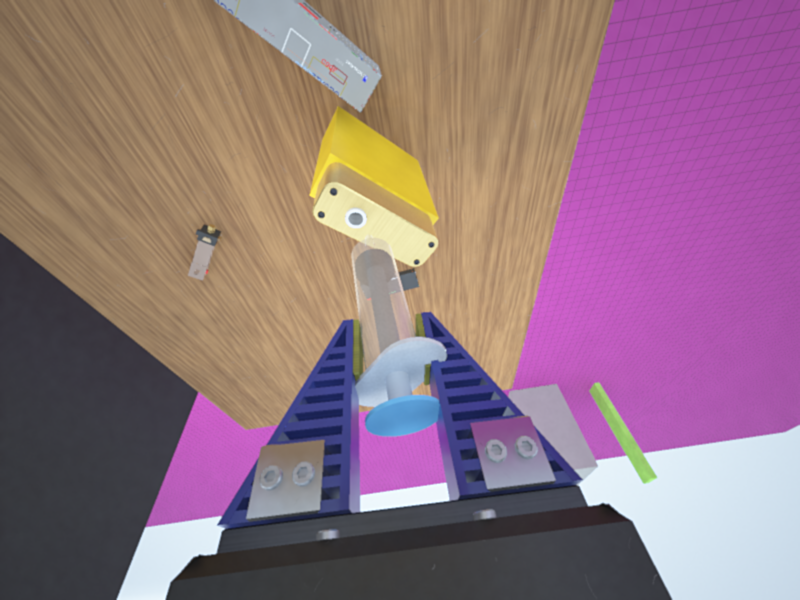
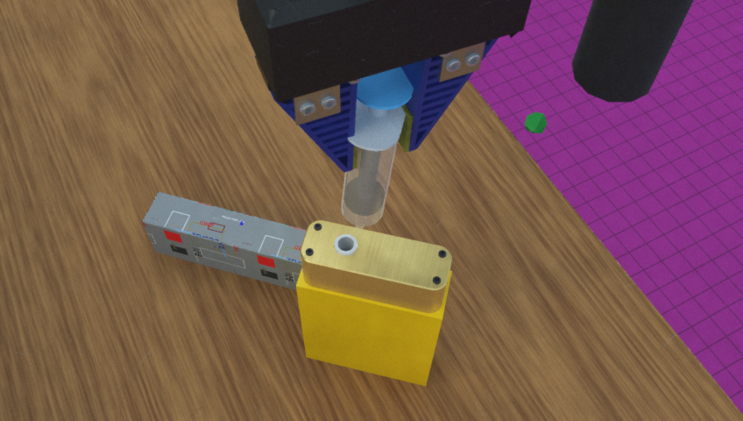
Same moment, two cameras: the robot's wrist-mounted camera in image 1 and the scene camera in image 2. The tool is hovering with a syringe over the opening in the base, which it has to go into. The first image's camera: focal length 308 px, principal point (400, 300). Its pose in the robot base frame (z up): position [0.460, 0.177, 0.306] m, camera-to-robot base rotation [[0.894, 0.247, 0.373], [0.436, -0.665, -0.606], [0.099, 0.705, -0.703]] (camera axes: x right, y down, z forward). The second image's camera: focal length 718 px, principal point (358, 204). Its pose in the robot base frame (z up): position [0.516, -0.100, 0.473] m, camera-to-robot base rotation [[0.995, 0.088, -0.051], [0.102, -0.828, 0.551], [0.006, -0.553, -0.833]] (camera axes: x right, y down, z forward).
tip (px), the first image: (368, 237)
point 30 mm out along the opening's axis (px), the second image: (345, 212)
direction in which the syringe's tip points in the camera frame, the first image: [-0.18, -0.70, 0.69]
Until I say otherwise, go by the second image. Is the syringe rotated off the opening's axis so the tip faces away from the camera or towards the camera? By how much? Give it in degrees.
1 deg towards
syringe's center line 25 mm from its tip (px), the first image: (374, 266)
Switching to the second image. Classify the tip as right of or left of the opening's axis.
right
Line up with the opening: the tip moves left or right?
left
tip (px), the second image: (359, 226)
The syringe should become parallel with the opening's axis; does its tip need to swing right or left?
right
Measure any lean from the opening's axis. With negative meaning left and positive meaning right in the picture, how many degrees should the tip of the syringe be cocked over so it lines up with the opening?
5°
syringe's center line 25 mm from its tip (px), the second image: (364, 197)
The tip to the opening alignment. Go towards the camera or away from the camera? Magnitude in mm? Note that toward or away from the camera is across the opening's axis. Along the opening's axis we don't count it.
0 mm
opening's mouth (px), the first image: (355, 219)
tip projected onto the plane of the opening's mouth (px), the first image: (367, 221)
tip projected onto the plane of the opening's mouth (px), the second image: (359, 243)
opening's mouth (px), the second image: (345, 243)
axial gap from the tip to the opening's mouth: 17 mm
